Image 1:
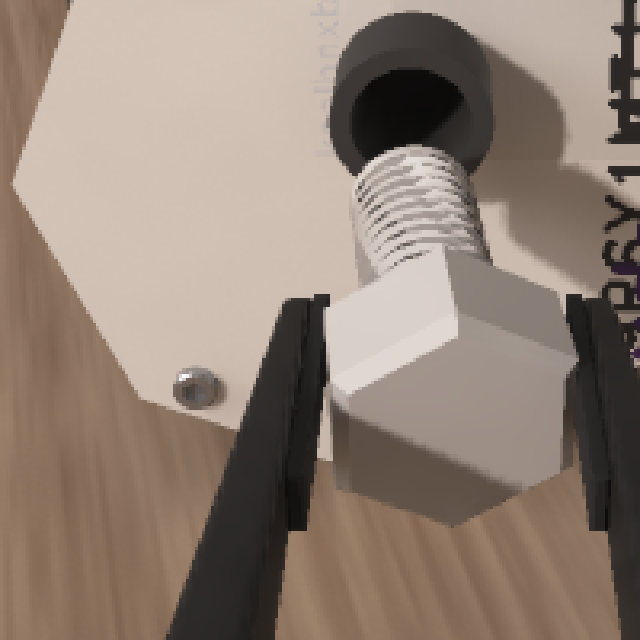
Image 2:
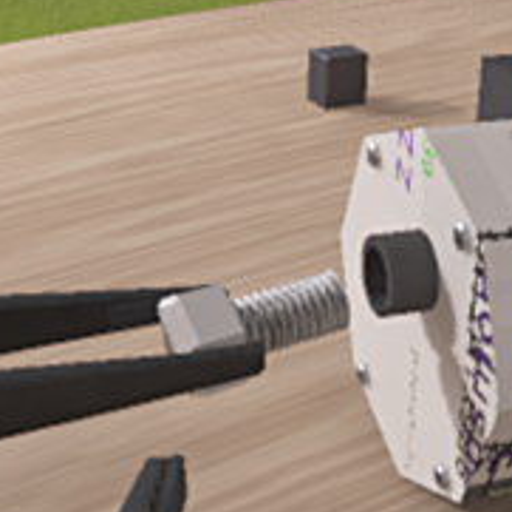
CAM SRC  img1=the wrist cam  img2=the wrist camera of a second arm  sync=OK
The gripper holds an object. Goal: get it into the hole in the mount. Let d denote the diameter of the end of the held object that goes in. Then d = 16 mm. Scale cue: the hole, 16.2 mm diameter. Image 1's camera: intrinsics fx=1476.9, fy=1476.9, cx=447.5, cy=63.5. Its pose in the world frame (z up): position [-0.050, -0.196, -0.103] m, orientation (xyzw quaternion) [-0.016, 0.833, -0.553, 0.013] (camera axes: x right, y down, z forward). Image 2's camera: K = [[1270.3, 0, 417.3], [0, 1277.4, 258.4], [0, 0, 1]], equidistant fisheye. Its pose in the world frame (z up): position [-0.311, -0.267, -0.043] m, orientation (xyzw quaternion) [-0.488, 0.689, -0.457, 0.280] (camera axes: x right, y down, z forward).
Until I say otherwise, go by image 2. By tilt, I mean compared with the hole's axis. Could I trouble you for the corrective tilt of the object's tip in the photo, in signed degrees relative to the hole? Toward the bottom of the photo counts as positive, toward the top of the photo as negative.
+8.1°
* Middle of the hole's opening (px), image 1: x=411, y=124
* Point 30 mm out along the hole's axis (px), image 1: x=405, y=237
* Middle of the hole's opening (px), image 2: x=375, y=276
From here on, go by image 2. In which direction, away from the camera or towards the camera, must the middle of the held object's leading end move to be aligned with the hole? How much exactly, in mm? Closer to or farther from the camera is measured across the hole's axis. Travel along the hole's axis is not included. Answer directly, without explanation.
Towards, 2.3 mm
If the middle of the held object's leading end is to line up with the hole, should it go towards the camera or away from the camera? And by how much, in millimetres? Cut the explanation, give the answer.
Towards, 2.3 mm
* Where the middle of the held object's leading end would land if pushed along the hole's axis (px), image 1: x=412, y=159
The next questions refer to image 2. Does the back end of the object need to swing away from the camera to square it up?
Yes
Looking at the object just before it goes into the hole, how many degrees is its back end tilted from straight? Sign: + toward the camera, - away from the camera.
+3.9°
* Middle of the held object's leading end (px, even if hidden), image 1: x=411, y=196
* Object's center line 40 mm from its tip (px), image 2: x=193, y=344
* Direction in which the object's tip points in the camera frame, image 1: [-0.13, -0.47, 0.87]
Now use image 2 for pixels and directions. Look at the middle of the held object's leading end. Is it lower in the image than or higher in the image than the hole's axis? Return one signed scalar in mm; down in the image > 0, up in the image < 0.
4.6
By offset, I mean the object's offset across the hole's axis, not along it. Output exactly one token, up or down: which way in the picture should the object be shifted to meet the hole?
up
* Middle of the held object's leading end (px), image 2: x=337, y=300
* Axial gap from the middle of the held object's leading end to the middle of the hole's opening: 10.3 mm
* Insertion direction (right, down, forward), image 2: [0.91, -0.12, 0.39]
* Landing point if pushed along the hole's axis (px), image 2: x=375, y=294
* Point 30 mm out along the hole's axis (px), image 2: x=264, y=291
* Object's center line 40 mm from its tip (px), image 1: x=451, y=407
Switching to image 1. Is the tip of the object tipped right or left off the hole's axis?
Left
